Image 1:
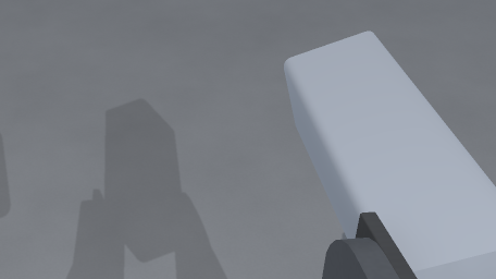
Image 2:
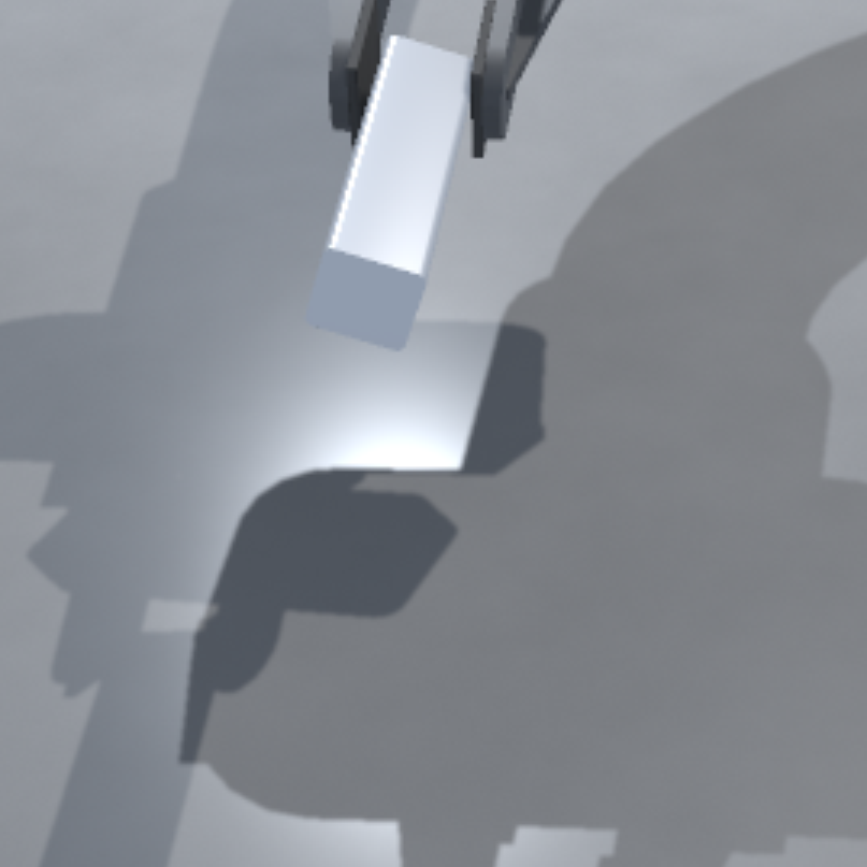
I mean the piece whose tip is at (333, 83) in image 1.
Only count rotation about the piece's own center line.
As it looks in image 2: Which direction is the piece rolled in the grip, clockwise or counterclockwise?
Clockwise

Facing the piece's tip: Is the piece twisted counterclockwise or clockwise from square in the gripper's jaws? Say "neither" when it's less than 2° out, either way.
Clockwise

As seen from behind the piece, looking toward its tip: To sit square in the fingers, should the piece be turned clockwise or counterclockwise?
Clockwise
